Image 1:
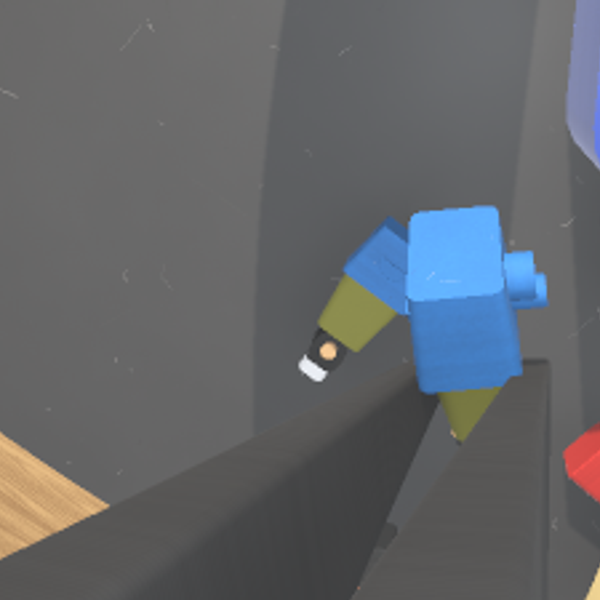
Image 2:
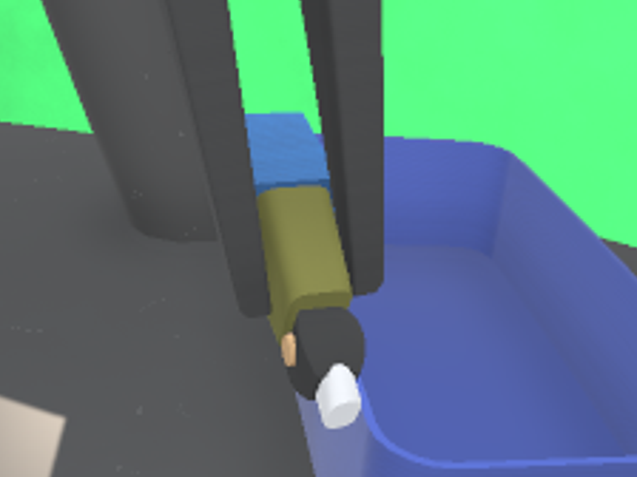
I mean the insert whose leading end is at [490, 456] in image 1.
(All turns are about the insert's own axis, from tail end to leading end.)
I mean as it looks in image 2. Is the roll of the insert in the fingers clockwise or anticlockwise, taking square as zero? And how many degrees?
9° clockwise
